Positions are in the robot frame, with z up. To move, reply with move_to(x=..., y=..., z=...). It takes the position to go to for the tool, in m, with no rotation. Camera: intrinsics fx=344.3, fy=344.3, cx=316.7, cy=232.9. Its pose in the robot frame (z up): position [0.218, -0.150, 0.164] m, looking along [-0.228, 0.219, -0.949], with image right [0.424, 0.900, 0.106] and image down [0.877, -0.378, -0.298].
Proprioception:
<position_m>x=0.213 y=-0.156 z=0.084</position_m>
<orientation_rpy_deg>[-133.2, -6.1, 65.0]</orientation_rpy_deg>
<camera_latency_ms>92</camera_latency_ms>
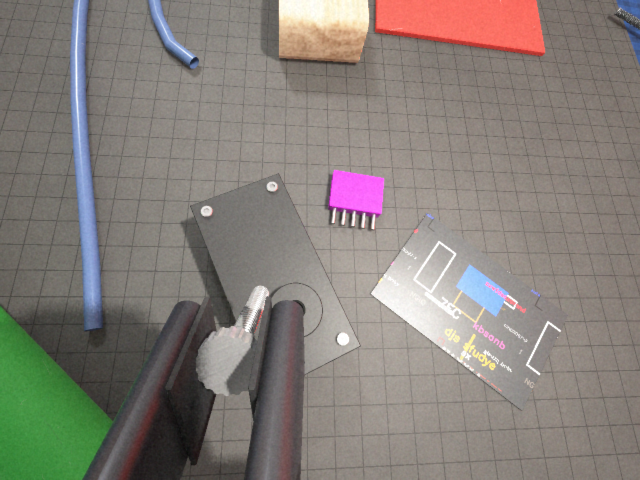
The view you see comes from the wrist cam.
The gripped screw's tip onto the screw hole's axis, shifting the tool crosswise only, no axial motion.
move_to(x=0.220, y=-0.146, z=0.084)

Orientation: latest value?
[-133.2, -6.1, 65.0]

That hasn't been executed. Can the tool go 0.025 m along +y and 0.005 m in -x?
move_to(x=0.208, y=-0.131, z=0.084)
